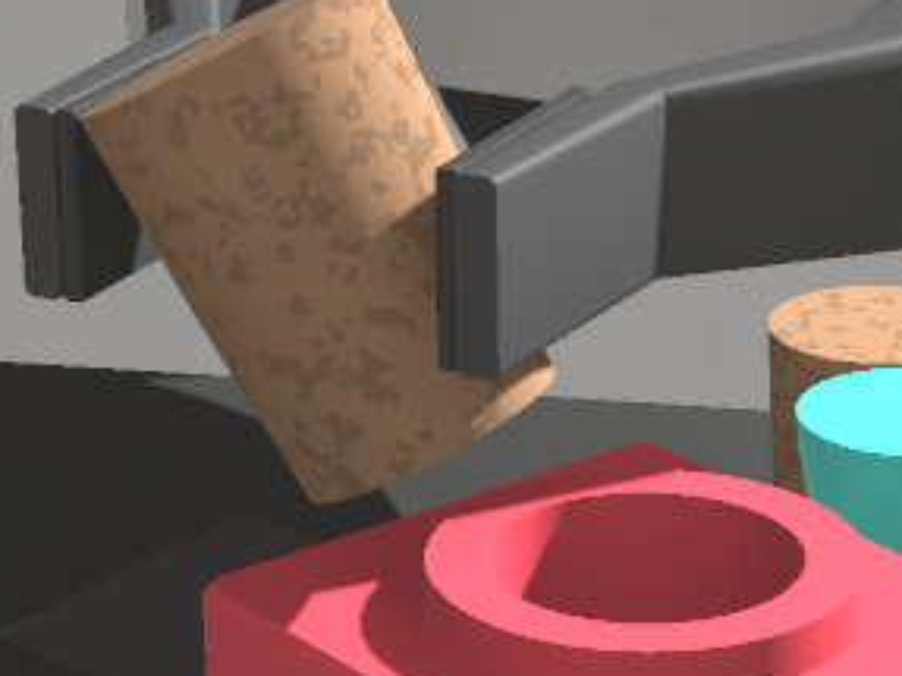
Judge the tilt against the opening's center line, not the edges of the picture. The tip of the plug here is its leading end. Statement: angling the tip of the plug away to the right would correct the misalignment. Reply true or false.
false

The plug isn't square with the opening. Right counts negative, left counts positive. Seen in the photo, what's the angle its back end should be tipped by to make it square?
-26.6°

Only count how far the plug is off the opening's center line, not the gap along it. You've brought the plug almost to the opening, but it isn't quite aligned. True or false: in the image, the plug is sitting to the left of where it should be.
True

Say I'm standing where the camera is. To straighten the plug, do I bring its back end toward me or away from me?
Toward

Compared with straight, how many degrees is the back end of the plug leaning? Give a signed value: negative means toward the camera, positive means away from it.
+10.5°

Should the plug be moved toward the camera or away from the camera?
toward the camera

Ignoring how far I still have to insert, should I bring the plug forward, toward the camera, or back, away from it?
I should bring it forward.

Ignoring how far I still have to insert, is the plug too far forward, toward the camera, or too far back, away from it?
It's too far back.
